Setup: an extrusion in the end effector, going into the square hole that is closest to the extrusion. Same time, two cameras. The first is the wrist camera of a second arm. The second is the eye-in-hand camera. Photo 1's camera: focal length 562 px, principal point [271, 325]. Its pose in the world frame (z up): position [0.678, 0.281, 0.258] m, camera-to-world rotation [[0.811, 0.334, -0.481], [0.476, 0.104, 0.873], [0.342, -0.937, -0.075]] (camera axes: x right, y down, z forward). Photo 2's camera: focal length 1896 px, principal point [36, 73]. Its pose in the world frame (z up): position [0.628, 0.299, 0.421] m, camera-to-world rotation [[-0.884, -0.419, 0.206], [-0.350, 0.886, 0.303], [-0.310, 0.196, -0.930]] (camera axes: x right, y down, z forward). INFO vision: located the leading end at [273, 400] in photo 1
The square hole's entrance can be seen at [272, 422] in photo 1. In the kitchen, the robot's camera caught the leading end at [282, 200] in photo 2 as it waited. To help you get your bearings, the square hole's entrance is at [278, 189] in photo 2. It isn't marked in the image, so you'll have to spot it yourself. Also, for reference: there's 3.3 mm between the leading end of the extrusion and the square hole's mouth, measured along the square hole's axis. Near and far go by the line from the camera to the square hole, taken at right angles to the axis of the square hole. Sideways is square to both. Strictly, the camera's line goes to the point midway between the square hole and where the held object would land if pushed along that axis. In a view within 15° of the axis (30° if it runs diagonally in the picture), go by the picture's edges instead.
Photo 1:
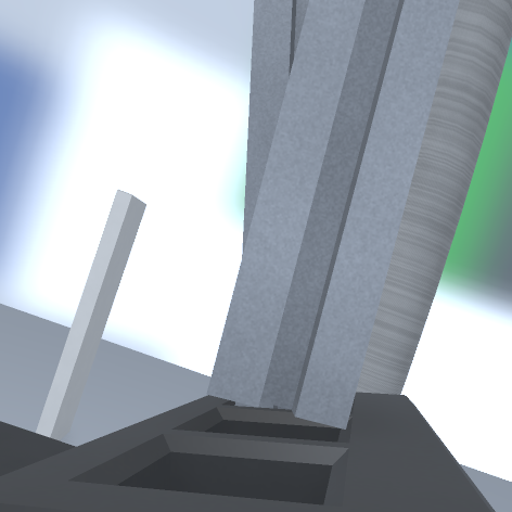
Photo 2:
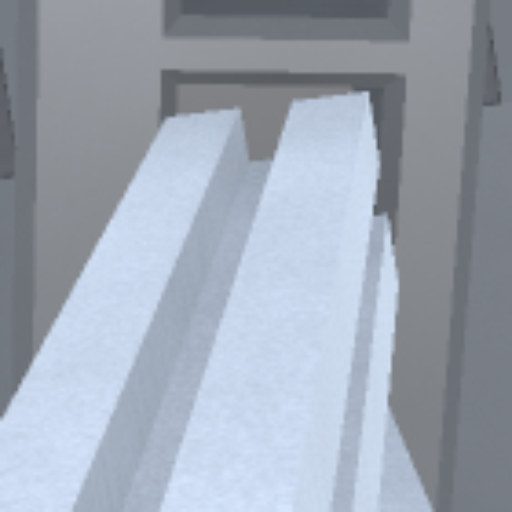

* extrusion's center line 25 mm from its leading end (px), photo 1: [313, 245]
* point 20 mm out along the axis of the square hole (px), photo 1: [278, 294]
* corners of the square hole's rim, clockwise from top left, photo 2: [179, 88], [386, 92], [374, 287], [172, 283]
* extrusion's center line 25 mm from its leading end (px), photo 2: [256, 290]
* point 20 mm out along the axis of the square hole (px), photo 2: [304, 256]
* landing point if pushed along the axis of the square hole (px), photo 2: [278, 190]
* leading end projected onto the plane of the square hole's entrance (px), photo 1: [272, 422]
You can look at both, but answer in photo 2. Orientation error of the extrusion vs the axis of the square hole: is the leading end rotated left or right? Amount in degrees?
right, 11 deg
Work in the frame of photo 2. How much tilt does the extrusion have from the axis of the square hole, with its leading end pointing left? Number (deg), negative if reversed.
-11
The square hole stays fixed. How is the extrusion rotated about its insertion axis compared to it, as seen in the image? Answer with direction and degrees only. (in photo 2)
counterclockwise 12 degrees
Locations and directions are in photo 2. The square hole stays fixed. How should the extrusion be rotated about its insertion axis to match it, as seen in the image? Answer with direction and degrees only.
clockwise 12 degrees
